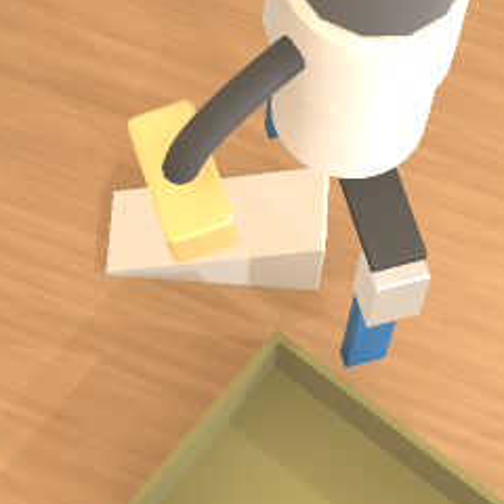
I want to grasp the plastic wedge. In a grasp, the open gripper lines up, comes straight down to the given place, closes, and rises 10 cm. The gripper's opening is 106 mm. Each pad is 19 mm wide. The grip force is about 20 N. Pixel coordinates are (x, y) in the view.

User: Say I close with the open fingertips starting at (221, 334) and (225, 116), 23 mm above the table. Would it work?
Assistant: Yes
